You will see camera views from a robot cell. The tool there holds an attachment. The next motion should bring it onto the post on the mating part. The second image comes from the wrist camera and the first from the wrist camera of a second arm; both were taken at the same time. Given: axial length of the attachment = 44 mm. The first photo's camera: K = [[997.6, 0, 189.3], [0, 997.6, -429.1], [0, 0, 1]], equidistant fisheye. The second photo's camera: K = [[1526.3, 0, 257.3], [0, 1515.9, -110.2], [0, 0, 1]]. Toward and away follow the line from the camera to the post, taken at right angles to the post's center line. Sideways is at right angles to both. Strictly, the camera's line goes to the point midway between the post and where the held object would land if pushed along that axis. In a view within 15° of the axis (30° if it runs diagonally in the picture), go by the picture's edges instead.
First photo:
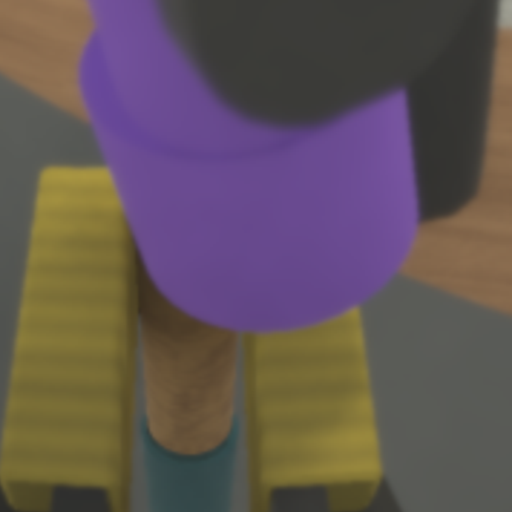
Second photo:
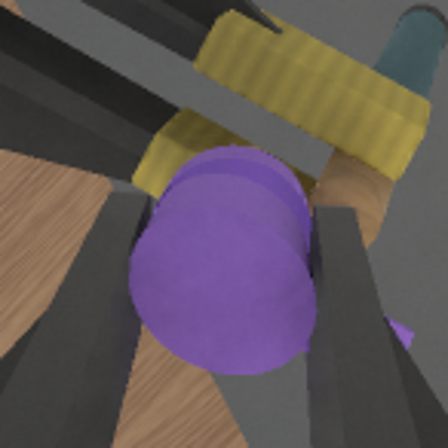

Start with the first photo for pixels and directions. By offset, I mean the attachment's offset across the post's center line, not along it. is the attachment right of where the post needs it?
yes

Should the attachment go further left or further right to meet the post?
left

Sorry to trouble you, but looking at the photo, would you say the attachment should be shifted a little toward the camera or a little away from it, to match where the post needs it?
away

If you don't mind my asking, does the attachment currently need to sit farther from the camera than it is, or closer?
farther

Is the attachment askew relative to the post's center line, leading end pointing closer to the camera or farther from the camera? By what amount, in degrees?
closer, 3.8 degrees

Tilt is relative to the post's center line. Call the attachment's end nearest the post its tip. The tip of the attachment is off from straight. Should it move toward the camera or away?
away

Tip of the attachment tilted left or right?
Right

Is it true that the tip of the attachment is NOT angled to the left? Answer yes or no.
yes
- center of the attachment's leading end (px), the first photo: (279, 225)
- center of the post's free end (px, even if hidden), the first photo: (189, 127)
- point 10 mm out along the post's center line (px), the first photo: (189, 28)
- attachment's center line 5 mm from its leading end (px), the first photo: (267, 174)
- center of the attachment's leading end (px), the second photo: (234, 221)
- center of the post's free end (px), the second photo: (340, 221)
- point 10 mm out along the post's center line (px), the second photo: (330, 246)
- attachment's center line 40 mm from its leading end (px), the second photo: (223, 283)
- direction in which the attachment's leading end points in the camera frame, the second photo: [0.01, 0.08, 1.00]
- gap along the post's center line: 2.1 mm
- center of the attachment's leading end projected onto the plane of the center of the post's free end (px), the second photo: (237, 216)
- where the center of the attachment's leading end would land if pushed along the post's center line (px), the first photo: (277, 243)
